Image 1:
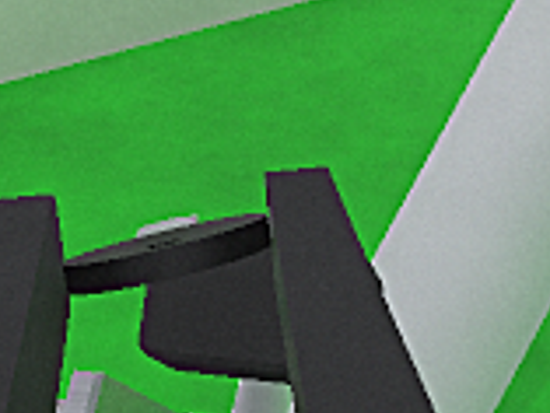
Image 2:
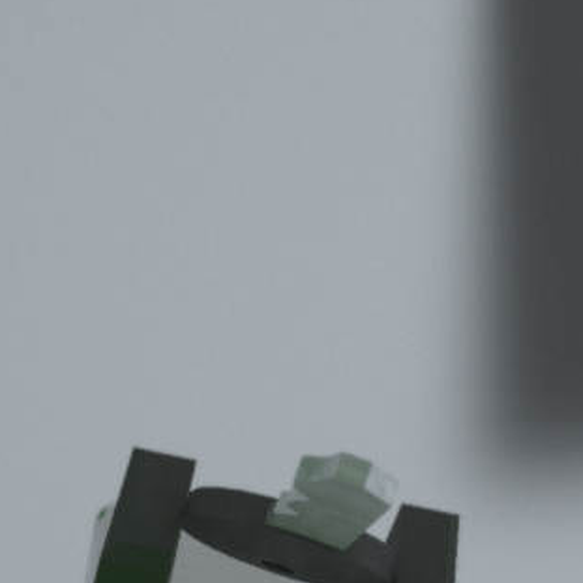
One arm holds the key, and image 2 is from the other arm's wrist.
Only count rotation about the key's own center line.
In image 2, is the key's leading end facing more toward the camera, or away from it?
Toward

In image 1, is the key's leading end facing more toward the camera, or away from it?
Away

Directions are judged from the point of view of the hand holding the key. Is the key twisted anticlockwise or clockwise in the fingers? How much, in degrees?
Anticlockwise, 8 degrees
